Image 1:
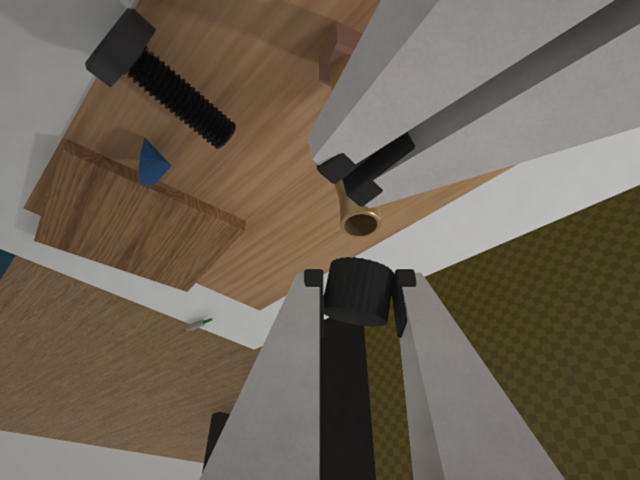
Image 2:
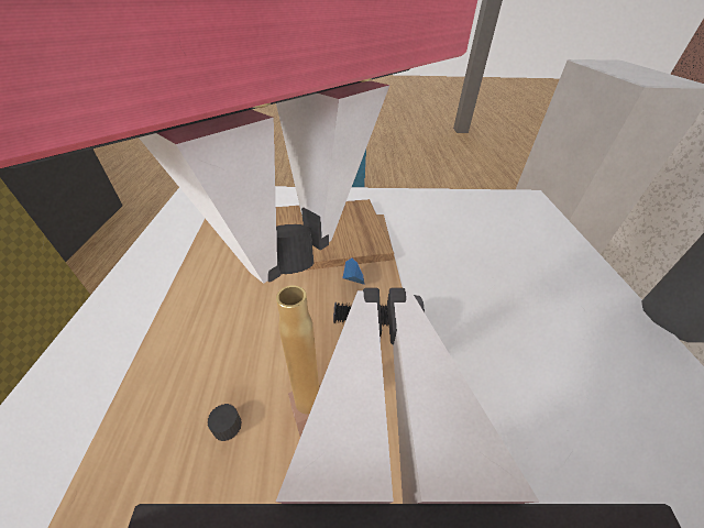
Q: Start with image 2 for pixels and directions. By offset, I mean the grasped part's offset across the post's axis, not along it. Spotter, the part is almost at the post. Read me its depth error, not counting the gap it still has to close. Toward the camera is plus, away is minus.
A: +1 mm

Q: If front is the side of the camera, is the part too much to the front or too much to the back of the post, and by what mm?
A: Too much to the front, 1 mm.

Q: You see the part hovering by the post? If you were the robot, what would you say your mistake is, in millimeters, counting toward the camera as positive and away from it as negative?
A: +1 mm

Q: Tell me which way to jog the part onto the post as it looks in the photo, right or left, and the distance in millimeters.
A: Left, 2 millimeters

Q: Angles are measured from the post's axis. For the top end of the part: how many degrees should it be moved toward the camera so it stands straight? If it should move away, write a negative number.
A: +20°

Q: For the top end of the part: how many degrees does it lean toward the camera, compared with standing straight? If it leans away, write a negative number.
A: -20°
